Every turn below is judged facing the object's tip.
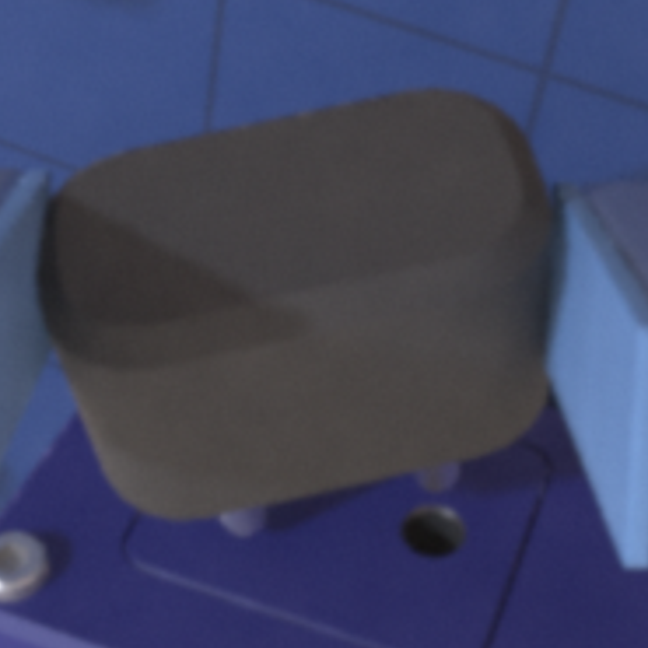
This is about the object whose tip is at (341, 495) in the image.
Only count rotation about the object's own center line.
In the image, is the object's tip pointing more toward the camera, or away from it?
away
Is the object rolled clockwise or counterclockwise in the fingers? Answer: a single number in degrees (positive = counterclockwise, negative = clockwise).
-12
